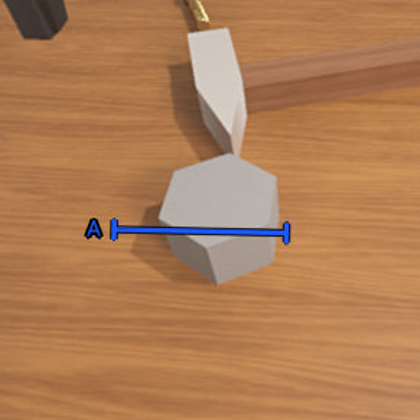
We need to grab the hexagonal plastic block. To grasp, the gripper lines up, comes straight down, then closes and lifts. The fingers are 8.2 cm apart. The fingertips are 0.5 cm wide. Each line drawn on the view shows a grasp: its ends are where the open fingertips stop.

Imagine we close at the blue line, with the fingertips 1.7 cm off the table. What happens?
It's held firmly, and lifts cleanly.
